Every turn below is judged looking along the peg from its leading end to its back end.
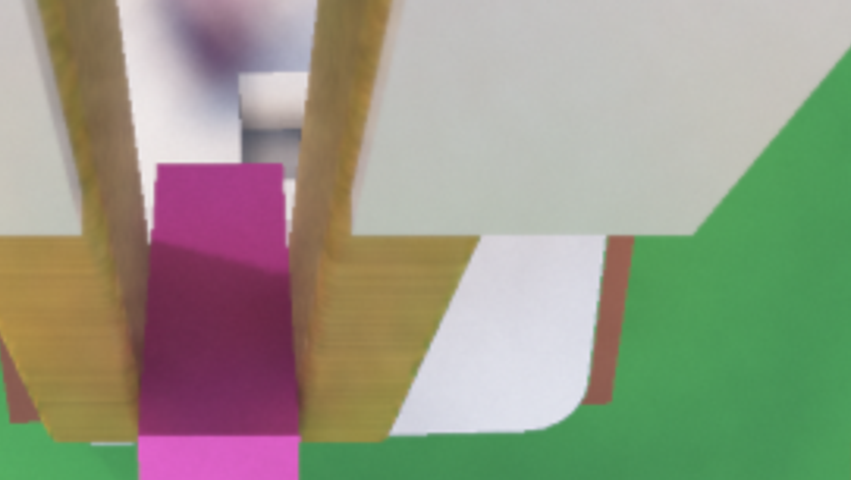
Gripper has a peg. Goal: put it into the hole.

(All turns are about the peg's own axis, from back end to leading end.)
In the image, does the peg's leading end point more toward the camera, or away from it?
Away
